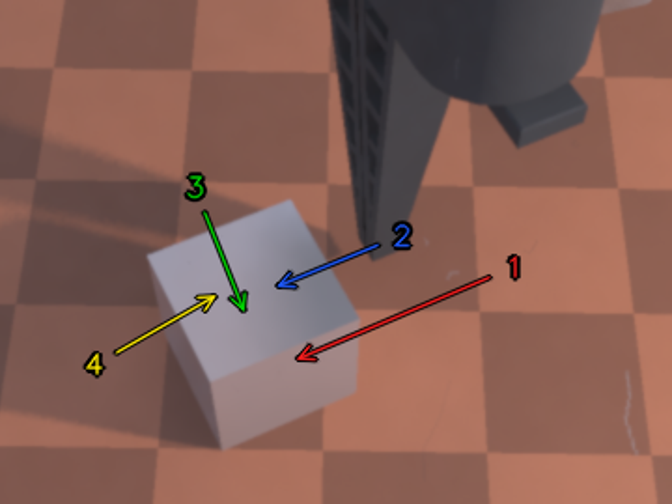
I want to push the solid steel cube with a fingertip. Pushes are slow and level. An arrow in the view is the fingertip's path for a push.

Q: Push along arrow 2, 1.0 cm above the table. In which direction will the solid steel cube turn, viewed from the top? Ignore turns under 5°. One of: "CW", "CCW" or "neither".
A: CCW
